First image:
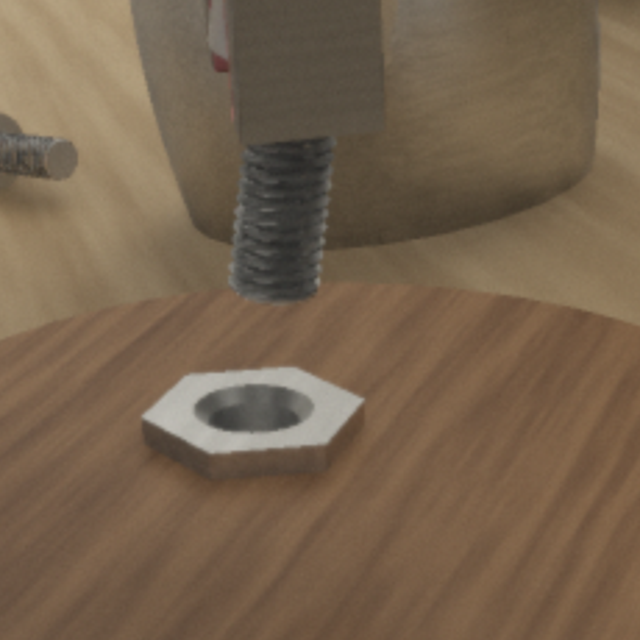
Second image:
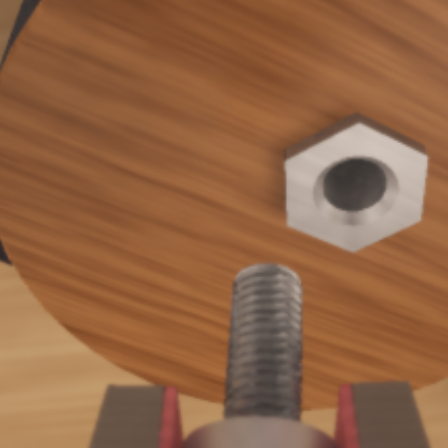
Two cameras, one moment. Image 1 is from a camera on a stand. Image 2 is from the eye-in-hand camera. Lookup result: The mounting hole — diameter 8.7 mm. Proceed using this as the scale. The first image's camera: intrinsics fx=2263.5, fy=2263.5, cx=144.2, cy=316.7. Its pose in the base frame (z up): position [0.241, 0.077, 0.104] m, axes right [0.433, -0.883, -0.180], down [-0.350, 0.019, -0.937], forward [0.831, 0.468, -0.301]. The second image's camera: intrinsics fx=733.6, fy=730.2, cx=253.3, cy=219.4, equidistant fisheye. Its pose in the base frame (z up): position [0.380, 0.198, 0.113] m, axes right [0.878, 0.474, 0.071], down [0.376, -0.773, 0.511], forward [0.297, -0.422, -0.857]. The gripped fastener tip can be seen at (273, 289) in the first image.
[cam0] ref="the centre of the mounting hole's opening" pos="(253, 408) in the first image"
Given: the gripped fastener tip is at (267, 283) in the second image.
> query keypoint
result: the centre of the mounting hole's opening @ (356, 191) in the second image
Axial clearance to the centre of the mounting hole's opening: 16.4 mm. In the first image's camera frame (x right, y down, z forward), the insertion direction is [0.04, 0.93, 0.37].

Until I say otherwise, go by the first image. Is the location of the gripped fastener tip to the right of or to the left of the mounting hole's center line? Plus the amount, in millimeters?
2.0 mm right
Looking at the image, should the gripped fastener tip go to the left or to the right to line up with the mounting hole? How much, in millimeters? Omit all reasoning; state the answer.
2.0 mm left
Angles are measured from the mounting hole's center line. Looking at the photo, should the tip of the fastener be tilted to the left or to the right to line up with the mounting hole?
To the right.
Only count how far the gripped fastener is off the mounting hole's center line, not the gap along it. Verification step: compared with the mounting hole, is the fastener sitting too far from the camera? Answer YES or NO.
NO
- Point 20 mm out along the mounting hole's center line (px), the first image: (248, 206)
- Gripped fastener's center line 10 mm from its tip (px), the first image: (284, 180)
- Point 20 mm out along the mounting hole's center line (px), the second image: (375, 299)
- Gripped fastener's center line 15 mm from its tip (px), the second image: (263, 396)
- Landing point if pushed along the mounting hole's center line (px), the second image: (265, 197)
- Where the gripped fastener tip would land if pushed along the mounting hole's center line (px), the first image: (276, 460)
